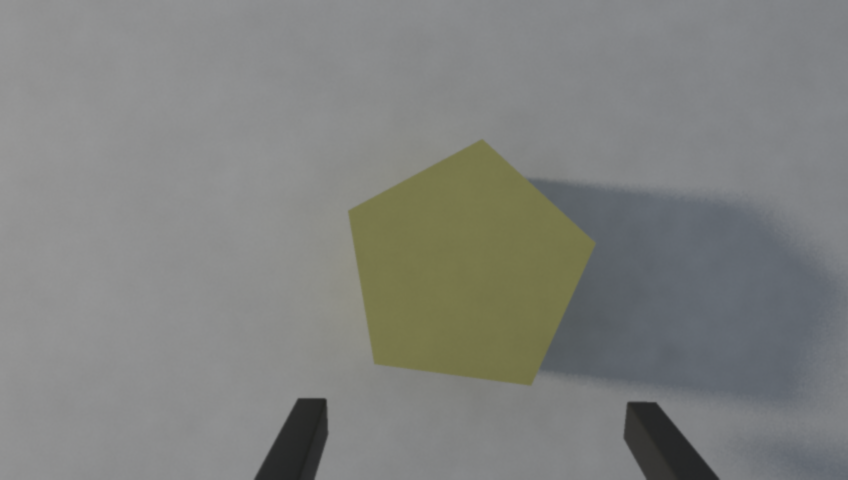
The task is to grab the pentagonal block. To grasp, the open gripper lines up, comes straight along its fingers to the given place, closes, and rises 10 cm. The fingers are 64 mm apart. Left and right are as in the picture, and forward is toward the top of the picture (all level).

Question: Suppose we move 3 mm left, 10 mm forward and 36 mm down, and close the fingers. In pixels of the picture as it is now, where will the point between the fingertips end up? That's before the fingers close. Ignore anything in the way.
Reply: (454, 354)

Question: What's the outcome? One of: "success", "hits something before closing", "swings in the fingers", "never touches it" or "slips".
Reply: success
